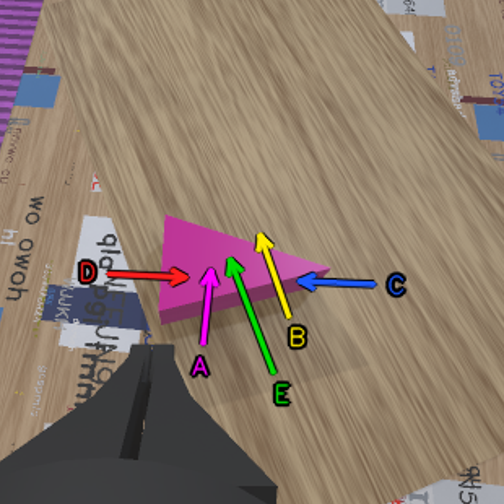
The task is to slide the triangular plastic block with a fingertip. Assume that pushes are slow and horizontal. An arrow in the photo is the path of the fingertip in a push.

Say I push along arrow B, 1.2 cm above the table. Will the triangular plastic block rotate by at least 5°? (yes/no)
yes
